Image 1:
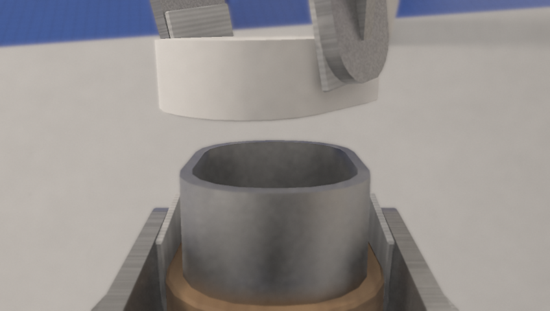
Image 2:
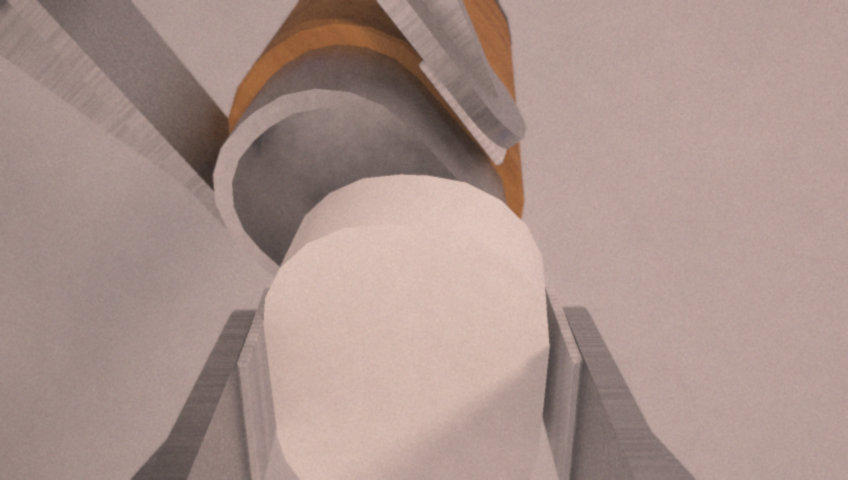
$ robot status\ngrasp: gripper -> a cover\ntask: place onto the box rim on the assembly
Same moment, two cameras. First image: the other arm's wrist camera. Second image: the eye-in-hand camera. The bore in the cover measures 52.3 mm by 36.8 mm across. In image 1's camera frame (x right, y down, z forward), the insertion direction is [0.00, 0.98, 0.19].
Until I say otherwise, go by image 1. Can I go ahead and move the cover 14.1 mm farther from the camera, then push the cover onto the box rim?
Not yet. That move goes the wrong way. Tilt the cover's back end 3° farther from the camera, pivoting on its leading end. Roll it 40° counterclockwise, as seen from its back end. Move the cover 14.1 mm closer to the camera. Then push it straight on.
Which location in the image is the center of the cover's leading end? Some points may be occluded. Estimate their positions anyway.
(275, 101)
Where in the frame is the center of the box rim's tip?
(275, 160)
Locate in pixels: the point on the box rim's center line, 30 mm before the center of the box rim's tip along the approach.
(275, 12)
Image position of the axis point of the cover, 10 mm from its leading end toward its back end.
(274, 57)
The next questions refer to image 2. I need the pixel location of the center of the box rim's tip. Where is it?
(364, 233)
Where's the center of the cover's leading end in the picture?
(415, 330)
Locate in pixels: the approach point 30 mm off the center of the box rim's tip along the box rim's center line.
(333, 357)
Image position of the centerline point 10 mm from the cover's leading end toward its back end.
(408, 372)
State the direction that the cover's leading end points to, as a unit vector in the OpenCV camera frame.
[0.09, -0.50, 0.86]
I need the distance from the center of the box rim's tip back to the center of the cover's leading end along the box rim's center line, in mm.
11.1 mm
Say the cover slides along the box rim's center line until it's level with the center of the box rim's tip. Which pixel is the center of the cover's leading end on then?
(420, 288)
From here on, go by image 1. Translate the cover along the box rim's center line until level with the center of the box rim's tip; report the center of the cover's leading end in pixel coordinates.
(275, 148)
